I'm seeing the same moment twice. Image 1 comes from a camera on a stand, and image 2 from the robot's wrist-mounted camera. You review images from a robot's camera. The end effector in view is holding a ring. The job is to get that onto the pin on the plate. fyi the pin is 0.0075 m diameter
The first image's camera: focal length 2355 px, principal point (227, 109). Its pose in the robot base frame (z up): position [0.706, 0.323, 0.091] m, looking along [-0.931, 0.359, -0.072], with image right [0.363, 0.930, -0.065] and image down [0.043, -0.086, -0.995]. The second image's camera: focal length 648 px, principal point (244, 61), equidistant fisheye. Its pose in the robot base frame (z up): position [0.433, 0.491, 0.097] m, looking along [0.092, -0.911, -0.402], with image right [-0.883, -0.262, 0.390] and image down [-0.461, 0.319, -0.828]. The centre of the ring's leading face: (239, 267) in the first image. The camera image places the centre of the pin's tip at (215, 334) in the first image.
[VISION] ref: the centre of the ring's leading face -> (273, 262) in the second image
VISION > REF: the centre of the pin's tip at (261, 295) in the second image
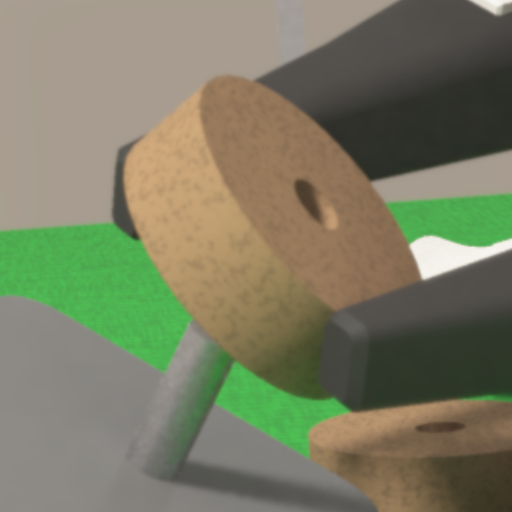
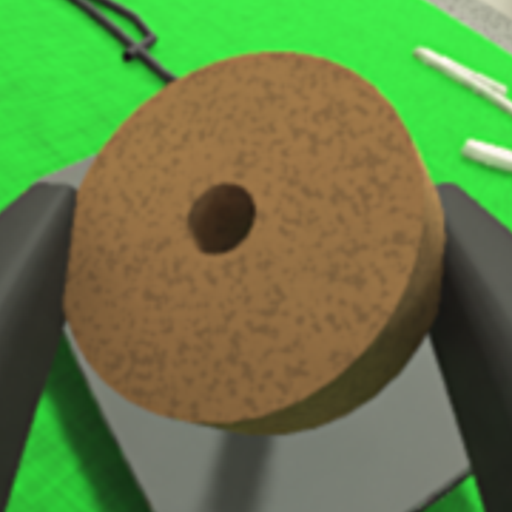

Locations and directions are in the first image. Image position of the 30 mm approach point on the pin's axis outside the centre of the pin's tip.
(315, 130)
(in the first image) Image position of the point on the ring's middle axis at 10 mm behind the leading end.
(294, 221)
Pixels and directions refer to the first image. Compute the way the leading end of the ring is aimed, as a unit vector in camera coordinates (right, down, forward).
[-0.70, 0.61, 0.37]
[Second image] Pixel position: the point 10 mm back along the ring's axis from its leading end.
(236, 231)
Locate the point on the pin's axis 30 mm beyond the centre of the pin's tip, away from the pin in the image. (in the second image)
(251, 147)
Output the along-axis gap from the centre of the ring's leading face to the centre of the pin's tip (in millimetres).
9.1 mm
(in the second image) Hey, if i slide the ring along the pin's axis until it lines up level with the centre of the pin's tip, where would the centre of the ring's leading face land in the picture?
(274, 296)
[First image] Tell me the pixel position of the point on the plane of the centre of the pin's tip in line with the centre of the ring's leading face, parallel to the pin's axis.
(209, 328)
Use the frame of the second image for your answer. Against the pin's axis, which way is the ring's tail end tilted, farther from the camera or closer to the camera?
Closer
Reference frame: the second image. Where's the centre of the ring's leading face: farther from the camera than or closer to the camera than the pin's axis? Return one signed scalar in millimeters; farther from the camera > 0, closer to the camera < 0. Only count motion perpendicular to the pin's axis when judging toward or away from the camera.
-0.3
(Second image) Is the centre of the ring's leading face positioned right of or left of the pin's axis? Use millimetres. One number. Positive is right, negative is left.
1.7
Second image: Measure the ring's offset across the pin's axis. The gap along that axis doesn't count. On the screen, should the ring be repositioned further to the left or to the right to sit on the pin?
It should be repositioned further to the left.
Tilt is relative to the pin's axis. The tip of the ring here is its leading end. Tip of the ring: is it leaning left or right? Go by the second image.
Right.
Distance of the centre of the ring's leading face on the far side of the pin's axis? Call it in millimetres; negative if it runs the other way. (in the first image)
1.3
